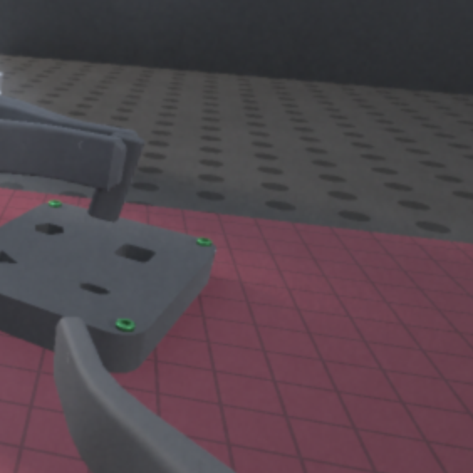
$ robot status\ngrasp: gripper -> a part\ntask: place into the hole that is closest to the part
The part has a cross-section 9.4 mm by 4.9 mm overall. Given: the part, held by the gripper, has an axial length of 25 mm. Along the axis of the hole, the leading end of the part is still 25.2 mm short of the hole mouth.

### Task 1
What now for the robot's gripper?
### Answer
Tilt the part's tail end 8.3° left, pivoting on its leading end. Turn it 21.6° clockwise, as seen from its tail end. Move the part 1 mm right and 3 mm away from the camera. Then guide it straight in.

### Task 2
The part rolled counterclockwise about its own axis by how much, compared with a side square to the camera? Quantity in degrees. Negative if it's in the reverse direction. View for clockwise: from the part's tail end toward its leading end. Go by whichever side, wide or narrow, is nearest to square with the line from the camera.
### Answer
4.4

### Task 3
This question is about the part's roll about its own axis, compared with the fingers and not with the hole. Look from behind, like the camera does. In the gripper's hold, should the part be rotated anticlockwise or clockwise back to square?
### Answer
It should be rotated clockwise by 21.5 degrees.

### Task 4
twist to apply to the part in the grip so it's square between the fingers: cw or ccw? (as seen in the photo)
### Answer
cw

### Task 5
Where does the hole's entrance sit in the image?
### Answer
(94, 288)

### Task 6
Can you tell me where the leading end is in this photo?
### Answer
(102, 216)

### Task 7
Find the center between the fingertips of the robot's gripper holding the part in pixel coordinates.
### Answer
(128, 162)

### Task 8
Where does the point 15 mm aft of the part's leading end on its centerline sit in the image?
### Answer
(118, 169)

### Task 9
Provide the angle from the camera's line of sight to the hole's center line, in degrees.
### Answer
63.6

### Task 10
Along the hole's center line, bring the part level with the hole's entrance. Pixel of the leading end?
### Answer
(90, 291)
